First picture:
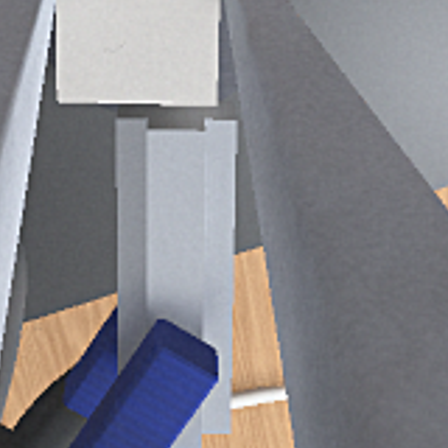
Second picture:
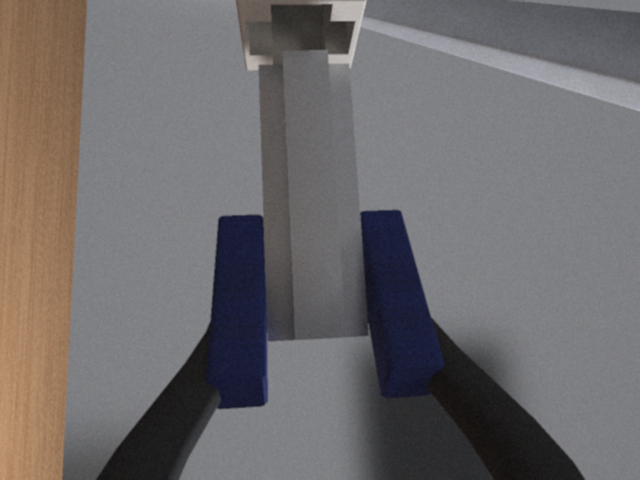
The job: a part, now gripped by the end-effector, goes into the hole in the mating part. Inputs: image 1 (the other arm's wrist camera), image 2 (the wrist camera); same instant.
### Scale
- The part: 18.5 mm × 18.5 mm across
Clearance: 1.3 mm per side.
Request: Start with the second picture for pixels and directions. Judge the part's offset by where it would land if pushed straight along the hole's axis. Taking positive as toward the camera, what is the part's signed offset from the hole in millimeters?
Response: -5.8 mm
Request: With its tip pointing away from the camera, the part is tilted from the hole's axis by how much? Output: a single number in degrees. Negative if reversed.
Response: 0
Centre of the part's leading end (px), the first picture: (176, 109)
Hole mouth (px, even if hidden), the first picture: (140, 79)
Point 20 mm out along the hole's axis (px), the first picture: (139, 197)
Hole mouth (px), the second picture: (300, 39)
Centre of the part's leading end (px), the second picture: (303, 75)
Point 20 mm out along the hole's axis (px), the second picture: (304, 131)
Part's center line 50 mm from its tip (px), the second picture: (315, 313)
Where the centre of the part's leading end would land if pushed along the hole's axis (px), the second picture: (302, 55)
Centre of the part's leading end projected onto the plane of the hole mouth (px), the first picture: (177, 81)
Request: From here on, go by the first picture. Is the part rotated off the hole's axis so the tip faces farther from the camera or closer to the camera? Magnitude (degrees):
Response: 0 degrees
